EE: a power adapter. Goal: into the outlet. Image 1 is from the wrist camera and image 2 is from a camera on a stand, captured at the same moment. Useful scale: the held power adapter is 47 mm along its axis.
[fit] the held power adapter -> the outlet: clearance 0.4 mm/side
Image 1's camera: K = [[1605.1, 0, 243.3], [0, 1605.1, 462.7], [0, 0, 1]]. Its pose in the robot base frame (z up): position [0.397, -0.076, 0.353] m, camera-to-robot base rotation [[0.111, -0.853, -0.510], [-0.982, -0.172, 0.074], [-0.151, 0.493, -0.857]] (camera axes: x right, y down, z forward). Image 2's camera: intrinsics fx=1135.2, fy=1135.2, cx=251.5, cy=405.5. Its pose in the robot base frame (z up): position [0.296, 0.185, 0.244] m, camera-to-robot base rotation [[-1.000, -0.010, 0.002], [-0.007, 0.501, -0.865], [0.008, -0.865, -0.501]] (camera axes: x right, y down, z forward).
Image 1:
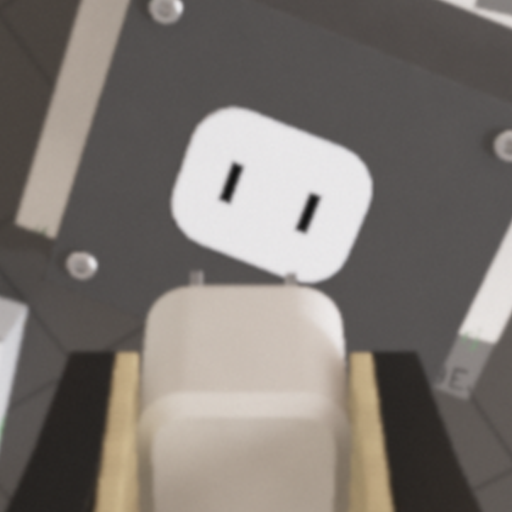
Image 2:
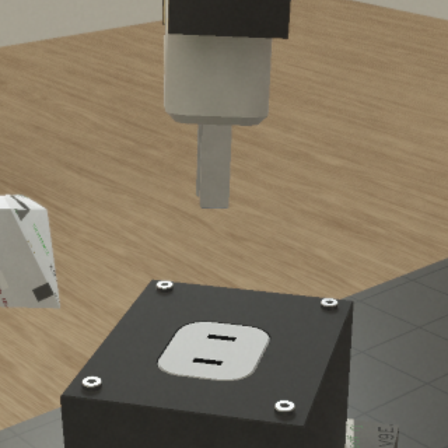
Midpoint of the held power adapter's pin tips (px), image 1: (243, 291)
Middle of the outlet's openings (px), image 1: (269, 198)
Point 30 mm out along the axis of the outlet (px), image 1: (240, 274)
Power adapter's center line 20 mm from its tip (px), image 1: (243, 364)
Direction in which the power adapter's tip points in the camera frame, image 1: [0.00, -0.55, 0.84]
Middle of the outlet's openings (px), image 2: (214, 349)
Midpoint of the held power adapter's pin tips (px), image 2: (211, 202)
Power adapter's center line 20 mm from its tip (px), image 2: (215, 110)
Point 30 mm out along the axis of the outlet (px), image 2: (213, 230)
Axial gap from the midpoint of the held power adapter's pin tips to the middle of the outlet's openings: 36.0 mm
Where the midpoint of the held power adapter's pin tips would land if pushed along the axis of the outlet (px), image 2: (213, 346)
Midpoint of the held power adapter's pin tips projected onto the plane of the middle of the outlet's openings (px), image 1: (279, 197)
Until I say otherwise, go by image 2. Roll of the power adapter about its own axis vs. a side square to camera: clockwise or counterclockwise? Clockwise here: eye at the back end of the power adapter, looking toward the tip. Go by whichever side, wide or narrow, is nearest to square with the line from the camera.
Counterclockwise
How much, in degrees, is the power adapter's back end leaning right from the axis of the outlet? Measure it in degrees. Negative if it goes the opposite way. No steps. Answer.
3
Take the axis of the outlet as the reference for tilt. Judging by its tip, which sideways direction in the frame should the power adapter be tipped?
Right
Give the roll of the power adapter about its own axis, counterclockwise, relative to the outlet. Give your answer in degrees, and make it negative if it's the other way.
19
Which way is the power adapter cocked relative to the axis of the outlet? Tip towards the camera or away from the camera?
Towards
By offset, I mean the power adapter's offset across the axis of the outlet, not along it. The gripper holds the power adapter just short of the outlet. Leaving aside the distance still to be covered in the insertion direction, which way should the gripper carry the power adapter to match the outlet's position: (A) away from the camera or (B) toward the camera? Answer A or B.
B
